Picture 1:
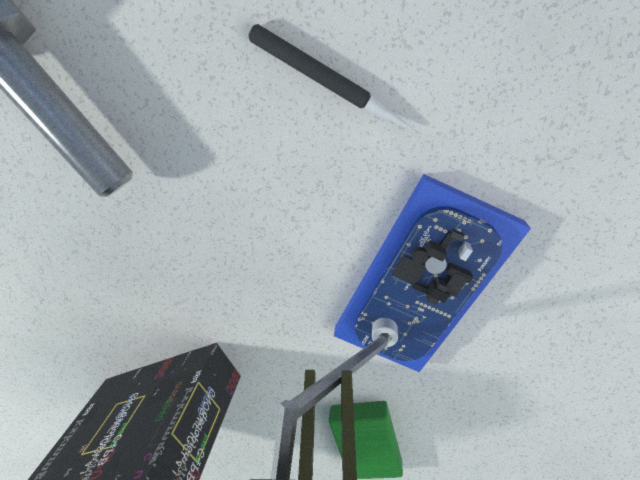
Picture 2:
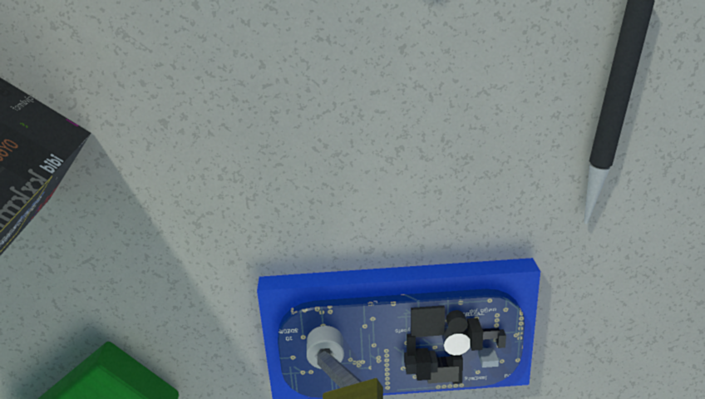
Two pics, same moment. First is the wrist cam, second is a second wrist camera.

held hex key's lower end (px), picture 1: (383, 341)
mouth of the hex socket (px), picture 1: (384, 338)
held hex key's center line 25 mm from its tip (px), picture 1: (361, 357)
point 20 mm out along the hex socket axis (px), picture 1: (385, 374)
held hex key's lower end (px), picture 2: (323, 359)
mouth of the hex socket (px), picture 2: (325, 355)
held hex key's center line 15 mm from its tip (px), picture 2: (336, 371)
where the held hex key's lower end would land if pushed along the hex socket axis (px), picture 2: (323, 354)
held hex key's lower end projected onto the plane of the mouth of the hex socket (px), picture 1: (383, 338)
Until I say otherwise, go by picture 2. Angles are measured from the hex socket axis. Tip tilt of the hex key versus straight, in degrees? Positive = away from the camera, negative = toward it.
+29.3°
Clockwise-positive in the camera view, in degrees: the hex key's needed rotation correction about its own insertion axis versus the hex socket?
22.7°
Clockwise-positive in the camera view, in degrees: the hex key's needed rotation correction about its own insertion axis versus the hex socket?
22.7°
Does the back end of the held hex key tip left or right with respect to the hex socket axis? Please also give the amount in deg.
12.3° right
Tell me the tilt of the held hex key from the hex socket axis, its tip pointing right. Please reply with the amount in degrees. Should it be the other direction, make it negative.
-12.3
